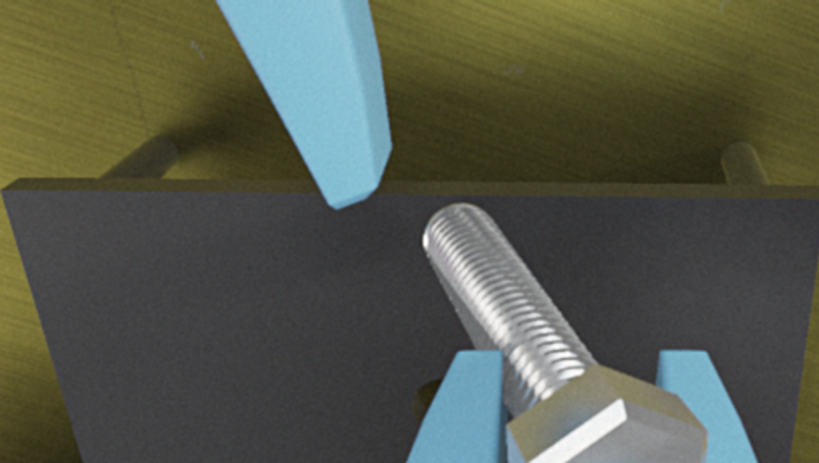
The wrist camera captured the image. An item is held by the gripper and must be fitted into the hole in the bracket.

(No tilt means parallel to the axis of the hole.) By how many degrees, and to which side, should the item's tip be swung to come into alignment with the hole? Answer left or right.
17.8 degrees, right
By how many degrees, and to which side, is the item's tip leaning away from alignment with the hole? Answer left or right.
17.8 degrees, left
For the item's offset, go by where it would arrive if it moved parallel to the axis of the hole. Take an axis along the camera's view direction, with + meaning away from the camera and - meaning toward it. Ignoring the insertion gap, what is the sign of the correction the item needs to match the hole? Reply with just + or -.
+
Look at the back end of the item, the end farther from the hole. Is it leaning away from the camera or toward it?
Toward it
